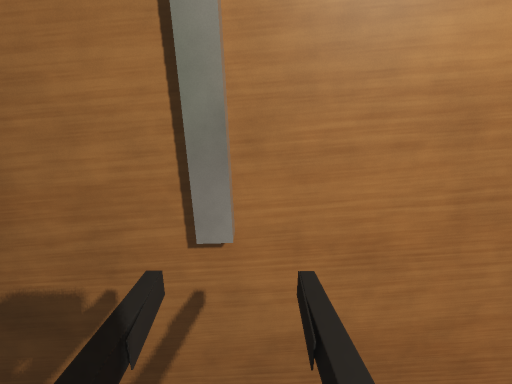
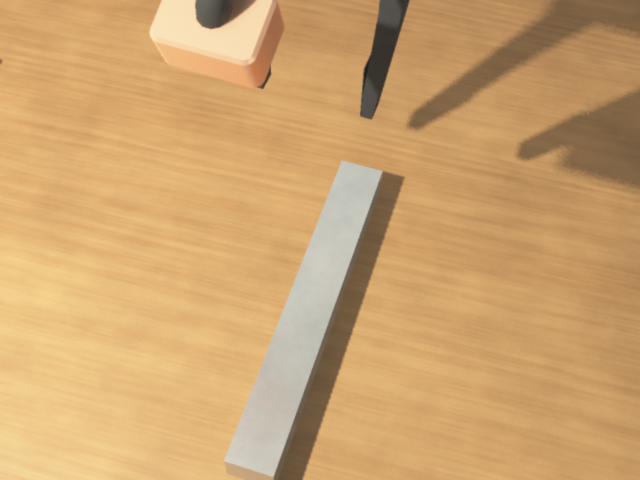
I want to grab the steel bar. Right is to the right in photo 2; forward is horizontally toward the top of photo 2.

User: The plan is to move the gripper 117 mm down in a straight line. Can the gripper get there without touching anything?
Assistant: No
